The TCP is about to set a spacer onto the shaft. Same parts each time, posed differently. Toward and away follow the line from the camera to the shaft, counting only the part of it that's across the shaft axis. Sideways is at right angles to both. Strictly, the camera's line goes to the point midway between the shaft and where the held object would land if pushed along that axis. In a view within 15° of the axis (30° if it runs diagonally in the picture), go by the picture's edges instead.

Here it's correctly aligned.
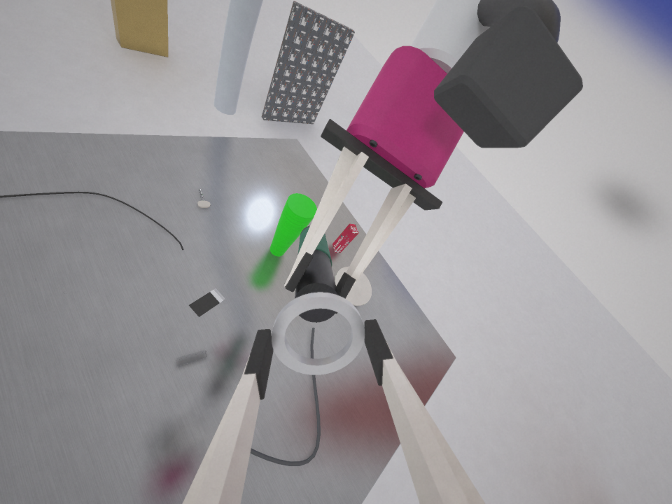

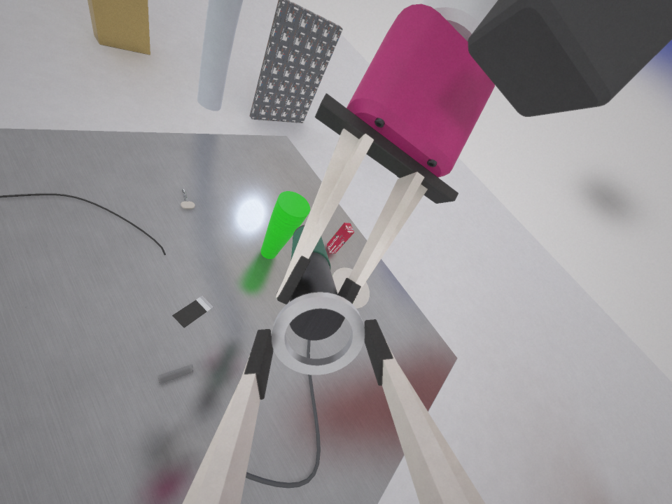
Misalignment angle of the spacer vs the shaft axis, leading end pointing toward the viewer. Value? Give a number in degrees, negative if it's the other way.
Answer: -0.1
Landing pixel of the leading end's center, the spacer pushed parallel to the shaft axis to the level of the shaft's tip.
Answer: [318, 329]
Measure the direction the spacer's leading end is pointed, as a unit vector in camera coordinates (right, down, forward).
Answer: [-0.11, -0.32, 0.94]

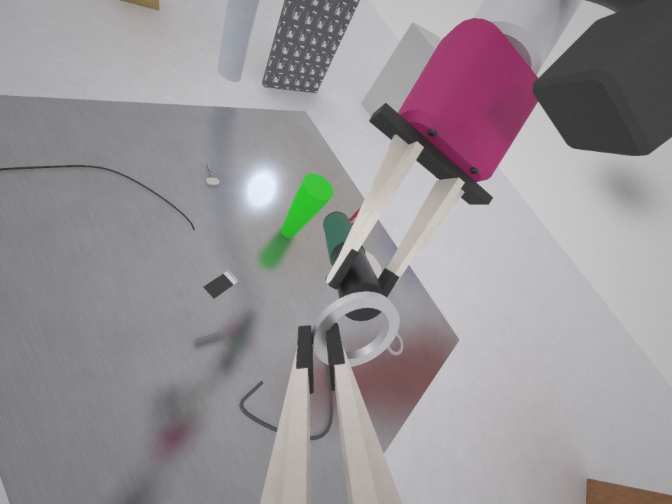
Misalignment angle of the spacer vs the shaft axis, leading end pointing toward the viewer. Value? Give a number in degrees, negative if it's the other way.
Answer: +5.7
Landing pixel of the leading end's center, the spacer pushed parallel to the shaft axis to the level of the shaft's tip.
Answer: [348, 303]
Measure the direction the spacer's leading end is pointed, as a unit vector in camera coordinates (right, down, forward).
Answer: [-0.29, -0.44, 0.85]

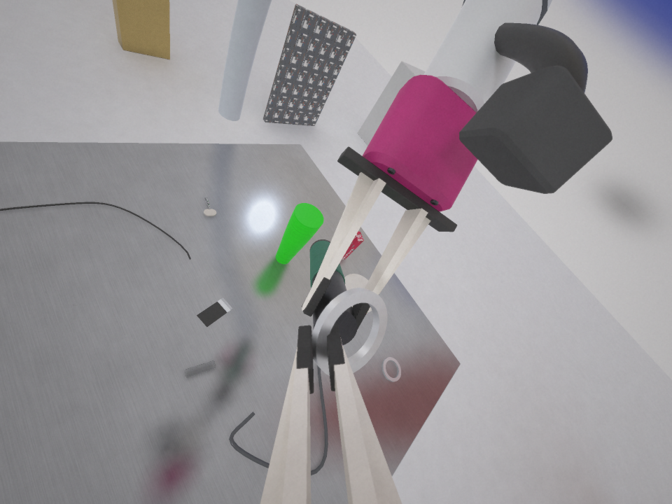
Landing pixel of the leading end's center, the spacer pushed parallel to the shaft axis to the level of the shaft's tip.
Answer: [343, 305]
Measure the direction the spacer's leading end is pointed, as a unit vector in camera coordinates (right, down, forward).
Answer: [-0.59, -0.22, 0.78]

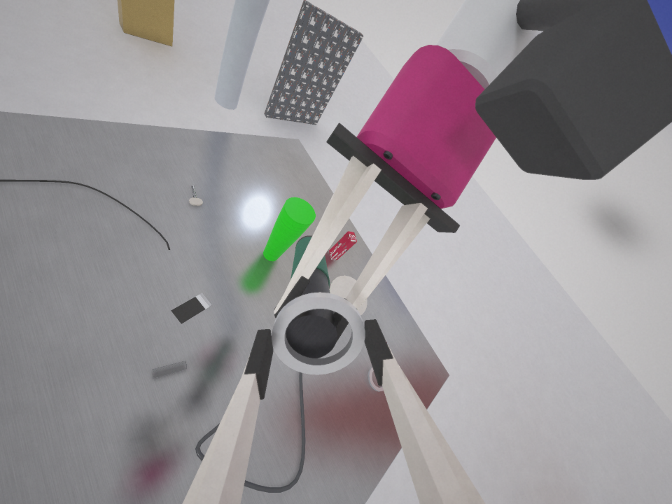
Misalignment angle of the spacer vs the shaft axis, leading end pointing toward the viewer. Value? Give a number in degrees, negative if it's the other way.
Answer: +0.3
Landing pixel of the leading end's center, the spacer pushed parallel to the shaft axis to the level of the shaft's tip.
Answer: [318, 329]
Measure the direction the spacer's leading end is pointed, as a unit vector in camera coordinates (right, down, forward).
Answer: [-0.08, -0.33, 0.94]

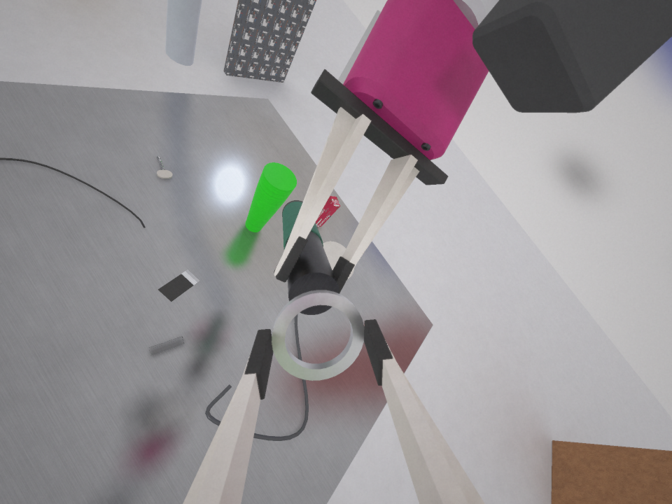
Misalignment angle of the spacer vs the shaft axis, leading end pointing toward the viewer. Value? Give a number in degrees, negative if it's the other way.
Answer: -16.9
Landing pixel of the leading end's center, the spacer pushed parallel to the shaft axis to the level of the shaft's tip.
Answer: [314, 313]
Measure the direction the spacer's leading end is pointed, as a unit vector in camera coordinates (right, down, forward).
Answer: [-0.19, -0.15, 0.97]

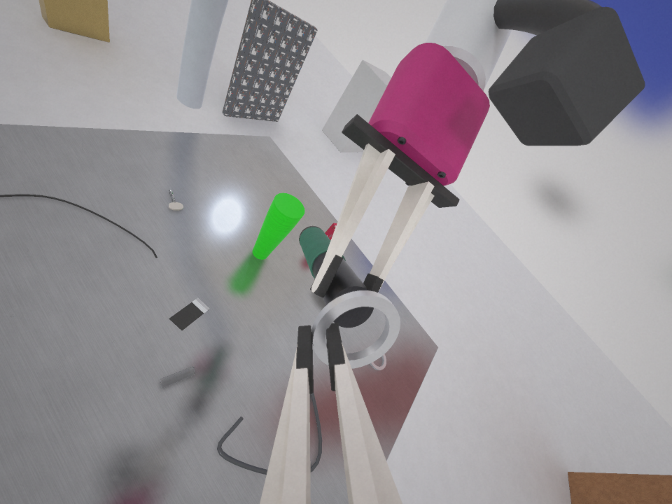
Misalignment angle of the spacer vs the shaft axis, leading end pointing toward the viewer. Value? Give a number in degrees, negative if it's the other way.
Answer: +4.1
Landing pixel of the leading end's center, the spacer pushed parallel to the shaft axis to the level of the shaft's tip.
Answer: [345, 309]
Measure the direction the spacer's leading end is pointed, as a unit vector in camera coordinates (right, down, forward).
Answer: [-0.25, -0.39, 0.89]

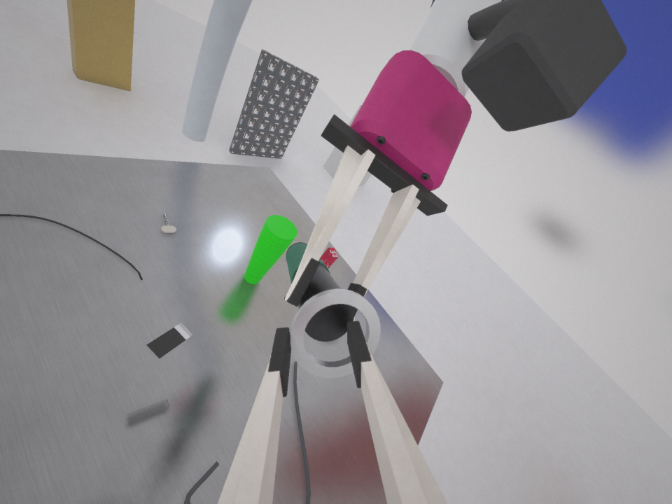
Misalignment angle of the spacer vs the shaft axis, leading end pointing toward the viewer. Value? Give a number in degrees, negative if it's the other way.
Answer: -1.9
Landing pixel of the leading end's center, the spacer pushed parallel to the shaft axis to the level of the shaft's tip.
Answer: [333, 328]
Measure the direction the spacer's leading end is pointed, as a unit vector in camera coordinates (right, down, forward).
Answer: [-0.23, -0.17, 0.96]
